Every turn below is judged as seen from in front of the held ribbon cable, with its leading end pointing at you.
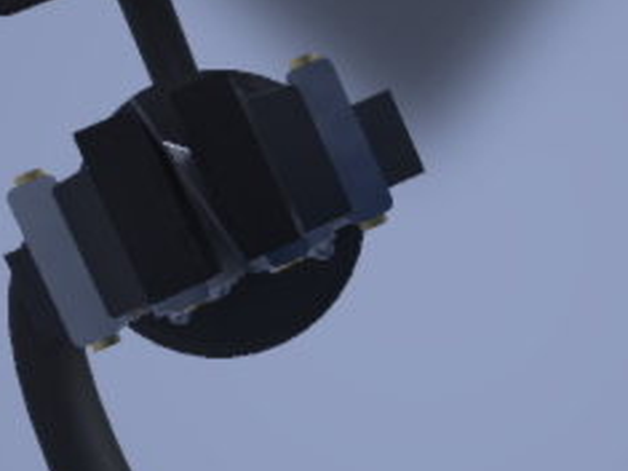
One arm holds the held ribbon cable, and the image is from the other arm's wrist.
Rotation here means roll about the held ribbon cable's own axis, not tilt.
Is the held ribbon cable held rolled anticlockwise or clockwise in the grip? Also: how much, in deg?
10 deg anticlockwise
